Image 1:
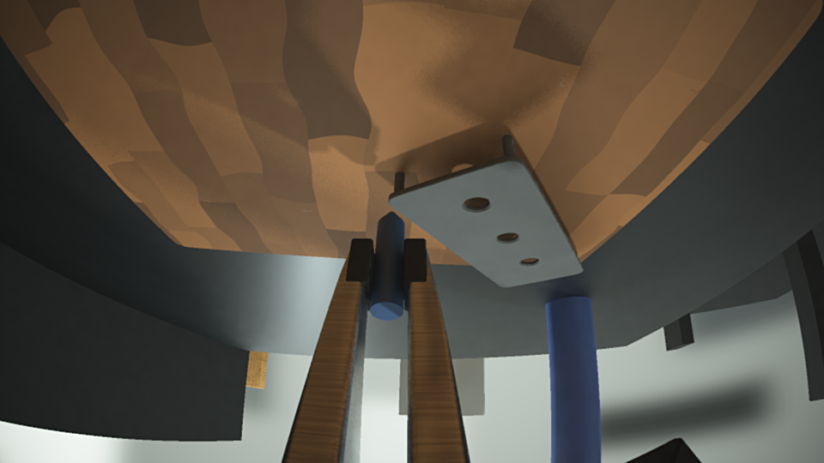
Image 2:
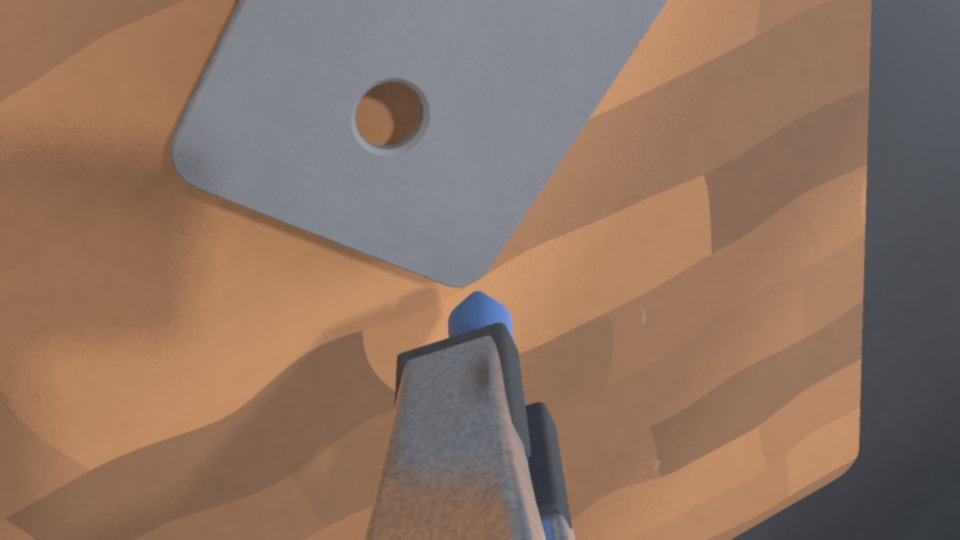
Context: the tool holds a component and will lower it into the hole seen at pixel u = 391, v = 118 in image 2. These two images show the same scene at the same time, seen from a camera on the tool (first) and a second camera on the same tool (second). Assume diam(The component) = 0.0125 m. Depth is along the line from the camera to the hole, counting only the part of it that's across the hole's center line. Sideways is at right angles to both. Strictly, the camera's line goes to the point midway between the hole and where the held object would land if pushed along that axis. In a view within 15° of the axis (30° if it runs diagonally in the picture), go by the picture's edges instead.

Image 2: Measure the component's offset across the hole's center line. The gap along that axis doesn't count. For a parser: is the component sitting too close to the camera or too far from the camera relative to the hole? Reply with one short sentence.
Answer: It is too far from the camera.
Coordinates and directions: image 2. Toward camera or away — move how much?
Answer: 40.3 mm toward the camera.
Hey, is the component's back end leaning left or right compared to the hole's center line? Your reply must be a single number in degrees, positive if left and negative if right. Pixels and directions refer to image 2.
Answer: +19
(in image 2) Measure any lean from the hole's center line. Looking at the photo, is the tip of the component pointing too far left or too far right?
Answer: It's pointing too far right.
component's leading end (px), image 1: (391, 214)
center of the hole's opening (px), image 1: (476, 205)
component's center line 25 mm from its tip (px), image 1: (389, 253)
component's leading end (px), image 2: (477, 297)
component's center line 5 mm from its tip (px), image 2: (478, 313)
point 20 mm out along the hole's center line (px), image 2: (425, 161)
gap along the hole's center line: 7.1 mm
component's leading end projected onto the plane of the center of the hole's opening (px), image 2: (465, 279)
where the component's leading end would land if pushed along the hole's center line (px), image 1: (392, 201)
